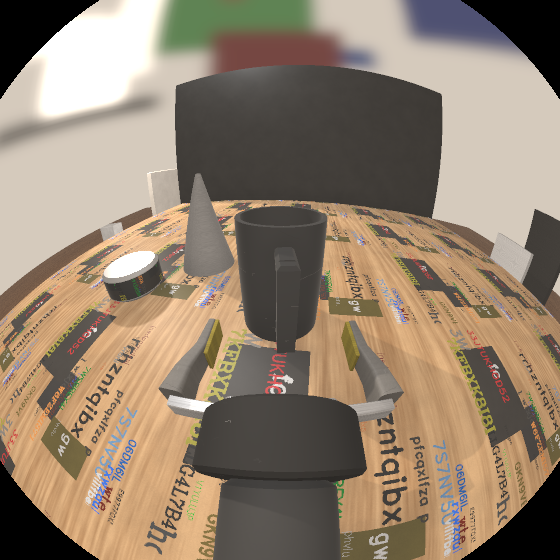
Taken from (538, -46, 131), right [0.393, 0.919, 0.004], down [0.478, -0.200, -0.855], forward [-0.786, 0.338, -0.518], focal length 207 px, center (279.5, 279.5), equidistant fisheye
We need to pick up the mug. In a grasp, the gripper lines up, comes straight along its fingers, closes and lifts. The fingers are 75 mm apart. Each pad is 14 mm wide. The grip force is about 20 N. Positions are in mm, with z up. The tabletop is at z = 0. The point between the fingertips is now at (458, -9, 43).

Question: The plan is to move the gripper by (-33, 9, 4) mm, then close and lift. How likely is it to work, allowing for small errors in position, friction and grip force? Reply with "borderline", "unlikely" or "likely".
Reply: likely

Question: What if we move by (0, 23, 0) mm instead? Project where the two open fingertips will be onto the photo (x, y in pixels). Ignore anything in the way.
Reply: (257, 318) and (369, 318)

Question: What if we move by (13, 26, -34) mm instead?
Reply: (269, 364) and (370, 361)

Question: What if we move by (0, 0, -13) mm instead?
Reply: (224, 342) and (339, 343)

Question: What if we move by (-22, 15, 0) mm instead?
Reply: (236, 302) and (341, 303)

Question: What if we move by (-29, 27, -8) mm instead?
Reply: (250, 301) and (346, 302)

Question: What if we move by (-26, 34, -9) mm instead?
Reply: (259, 303) and (354, 303)

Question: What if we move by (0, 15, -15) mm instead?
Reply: (246, 338) and (355, 338)

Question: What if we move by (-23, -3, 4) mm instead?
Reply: (211, 303) and (321, 305)
